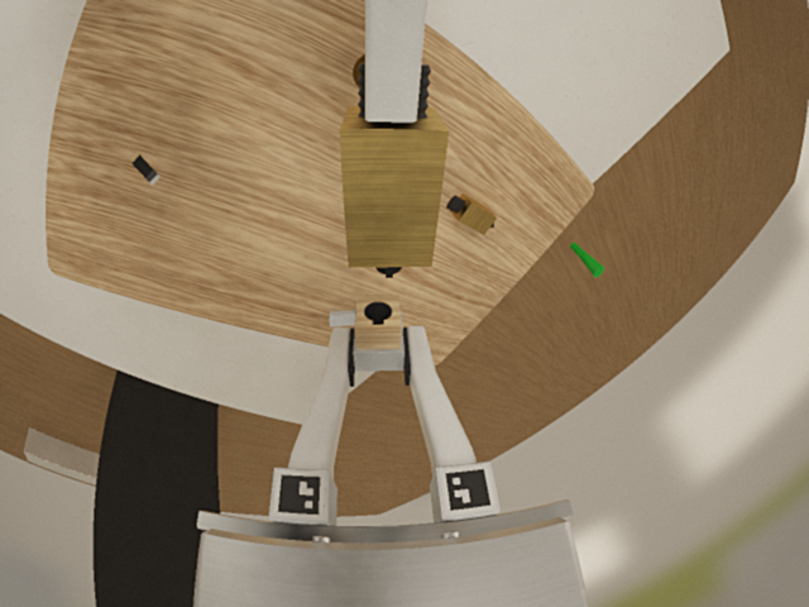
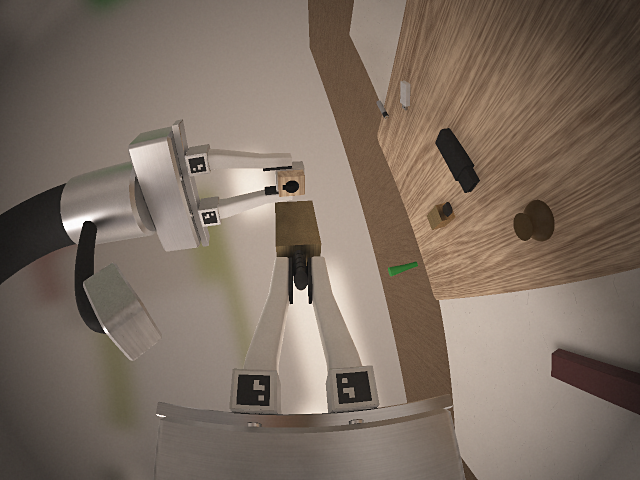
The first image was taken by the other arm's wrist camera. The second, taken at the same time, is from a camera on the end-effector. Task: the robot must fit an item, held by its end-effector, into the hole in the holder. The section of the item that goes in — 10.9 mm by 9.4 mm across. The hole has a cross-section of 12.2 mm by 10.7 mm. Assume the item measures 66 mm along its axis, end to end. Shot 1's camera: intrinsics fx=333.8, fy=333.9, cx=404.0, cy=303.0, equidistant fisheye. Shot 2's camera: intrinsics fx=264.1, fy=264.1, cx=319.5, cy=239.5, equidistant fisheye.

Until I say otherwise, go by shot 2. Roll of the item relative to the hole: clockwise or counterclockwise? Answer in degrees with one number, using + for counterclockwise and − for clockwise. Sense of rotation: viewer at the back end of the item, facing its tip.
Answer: 0.0
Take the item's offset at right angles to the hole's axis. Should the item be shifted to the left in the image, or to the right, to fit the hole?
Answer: It should be shifted to the right.
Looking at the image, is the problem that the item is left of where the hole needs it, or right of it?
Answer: It's left of it.
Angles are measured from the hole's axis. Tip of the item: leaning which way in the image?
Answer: Right
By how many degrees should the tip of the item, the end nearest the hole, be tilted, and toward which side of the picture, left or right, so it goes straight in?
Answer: 3.7° to the left
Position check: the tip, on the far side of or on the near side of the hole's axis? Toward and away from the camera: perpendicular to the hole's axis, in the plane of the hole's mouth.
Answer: far side
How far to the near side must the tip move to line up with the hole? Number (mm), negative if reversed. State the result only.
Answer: 3.4
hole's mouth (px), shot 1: (378, 311)
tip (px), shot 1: (388, 266)
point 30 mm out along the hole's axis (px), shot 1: (377, 247)
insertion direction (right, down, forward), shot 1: [-0.04, 0.73, 0.69]
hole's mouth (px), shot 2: (291, 186)
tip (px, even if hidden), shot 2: (293, 208)
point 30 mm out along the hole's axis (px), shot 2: (297, 208)
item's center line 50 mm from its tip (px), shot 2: (298, 259)
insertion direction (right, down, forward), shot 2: [-0.20, -0.66, 0.73]
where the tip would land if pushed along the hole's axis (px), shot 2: (289, 191)
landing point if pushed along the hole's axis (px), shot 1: (387, 314)
